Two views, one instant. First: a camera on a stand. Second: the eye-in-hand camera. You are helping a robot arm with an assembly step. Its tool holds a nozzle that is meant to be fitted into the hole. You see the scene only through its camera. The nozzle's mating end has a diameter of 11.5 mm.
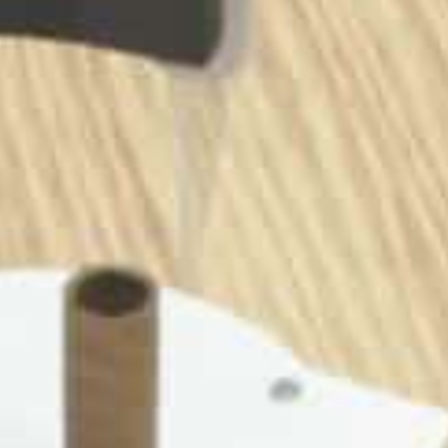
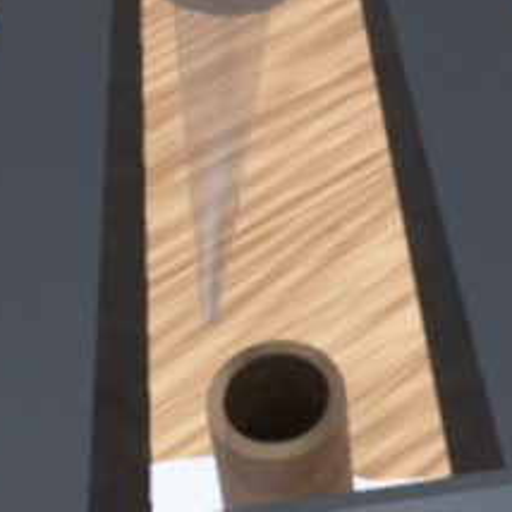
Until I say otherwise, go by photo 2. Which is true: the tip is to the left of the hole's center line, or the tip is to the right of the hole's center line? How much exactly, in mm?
6.5 mm left
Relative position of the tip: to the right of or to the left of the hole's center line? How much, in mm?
6.5 mm left
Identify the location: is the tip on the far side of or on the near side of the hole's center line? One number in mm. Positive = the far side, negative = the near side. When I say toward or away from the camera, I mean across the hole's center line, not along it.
11.6
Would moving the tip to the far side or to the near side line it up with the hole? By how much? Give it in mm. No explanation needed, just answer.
11.6 mm to the near side
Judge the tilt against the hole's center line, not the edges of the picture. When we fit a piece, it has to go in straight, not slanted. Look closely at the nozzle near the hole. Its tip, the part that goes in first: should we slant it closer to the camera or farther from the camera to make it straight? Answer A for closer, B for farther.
B
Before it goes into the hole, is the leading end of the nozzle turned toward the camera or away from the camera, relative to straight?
toward
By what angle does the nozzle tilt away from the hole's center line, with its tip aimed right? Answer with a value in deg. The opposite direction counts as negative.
-8.2
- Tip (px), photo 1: [190, 271]
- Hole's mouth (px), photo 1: [111, 293]
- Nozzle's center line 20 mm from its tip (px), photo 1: [193, 184]
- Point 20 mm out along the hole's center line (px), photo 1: [111, 193]
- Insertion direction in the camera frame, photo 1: [0.01, 0.85, 0.52]
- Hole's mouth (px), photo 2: [276, 397]
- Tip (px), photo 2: [209, 316]
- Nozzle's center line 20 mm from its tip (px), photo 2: [214, 189]
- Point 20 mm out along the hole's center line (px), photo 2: [261, 278]
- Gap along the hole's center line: 2.2 mm
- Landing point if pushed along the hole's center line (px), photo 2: [211, 329]
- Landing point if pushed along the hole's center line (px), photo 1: [190, 282]
